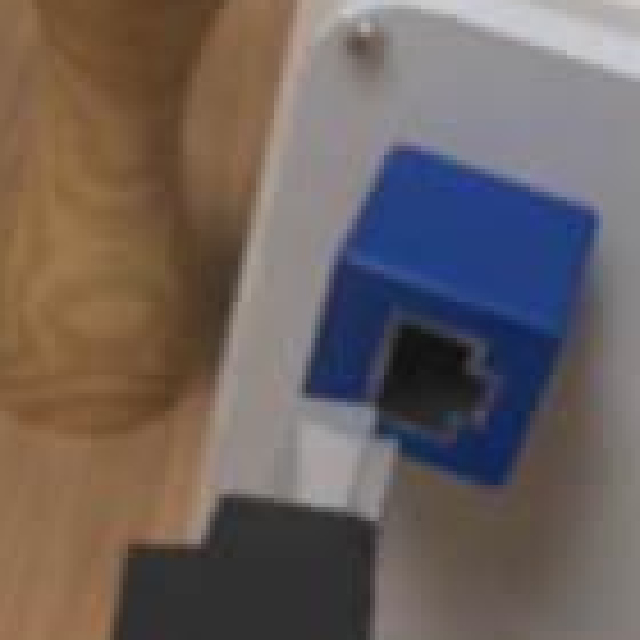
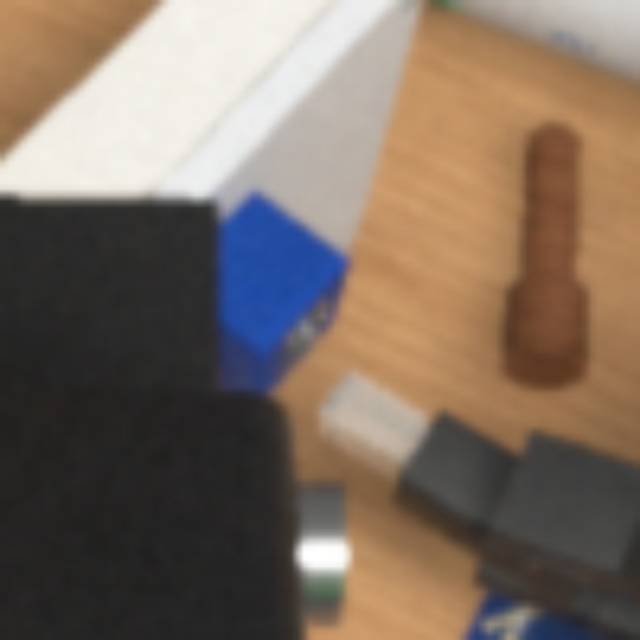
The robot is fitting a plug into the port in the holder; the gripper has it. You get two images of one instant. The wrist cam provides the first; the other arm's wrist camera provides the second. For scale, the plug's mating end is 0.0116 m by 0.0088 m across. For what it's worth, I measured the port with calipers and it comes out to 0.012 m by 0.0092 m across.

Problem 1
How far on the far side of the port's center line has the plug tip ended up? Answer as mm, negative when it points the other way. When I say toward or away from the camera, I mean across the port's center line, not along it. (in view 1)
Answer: 2.5

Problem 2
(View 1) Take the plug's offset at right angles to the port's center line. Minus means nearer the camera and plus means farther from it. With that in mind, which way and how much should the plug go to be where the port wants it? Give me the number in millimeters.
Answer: -2.5 mm

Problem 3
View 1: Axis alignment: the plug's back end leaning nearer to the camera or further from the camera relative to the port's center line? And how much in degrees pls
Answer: Nearer, 3 degrees

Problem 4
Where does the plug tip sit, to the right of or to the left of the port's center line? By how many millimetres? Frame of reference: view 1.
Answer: Left, 4.7 mm

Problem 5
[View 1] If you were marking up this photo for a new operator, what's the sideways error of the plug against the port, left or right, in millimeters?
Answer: Left, 4.7 mm

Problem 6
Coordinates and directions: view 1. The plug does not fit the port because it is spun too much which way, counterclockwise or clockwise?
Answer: counterclockwise

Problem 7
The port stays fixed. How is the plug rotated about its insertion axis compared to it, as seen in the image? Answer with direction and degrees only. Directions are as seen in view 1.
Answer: counterclockwise 11 degrees

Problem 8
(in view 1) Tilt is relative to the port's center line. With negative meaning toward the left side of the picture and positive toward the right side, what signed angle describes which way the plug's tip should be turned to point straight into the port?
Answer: +4°

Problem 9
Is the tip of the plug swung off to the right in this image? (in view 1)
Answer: No.

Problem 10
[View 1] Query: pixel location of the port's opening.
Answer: [422, 378]

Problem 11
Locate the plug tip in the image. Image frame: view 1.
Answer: [336, 449]

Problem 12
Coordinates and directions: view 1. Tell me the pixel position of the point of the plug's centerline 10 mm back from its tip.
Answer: [311, 530]

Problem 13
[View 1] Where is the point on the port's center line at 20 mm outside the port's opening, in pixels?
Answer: [360, 537]

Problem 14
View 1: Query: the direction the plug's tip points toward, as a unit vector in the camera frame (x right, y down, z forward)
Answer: [0.22, -0.60, 0.77]

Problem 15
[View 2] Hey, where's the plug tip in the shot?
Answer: [331, 405]

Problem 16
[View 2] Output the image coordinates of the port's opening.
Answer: [301, 337]

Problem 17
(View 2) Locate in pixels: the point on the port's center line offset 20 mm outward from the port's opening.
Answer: [408, 417]

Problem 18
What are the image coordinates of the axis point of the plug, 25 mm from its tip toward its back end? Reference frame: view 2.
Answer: [474, 492]

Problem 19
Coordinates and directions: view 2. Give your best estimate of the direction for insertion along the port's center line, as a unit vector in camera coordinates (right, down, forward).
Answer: [-0.77, -0.57, 0.30]

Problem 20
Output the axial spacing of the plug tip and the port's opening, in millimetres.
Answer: 9.7 mm

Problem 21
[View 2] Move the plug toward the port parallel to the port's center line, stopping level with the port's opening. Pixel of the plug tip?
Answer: [279, 366]

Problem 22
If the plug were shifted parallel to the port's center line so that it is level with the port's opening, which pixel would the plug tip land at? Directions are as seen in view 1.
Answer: [366, 377]
